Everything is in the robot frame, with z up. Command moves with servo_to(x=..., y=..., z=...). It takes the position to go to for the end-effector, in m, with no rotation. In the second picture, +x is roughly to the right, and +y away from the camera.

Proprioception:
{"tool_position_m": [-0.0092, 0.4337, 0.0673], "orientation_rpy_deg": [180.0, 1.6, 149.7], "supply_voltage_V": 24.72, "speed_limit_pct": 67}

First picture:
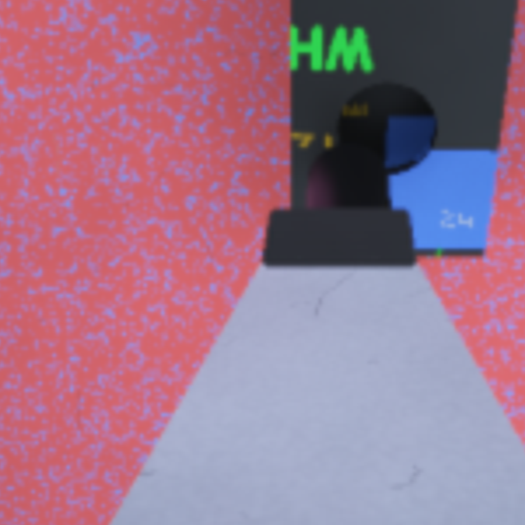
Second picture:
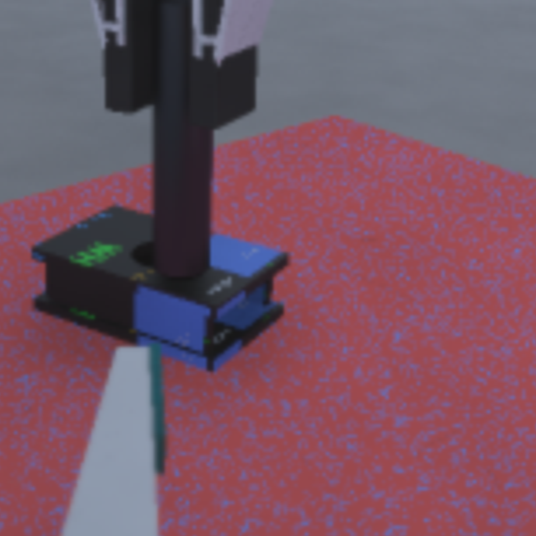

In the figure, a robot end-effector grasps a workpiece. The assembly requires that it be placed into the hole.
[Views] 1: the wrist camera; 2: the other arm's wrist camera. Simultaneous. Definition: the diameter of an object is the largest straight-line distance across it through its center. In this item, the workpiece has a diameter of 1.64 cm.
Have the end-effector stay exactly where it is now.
servo_to(x=-0.0092, y=0.4337, z=0.0673)
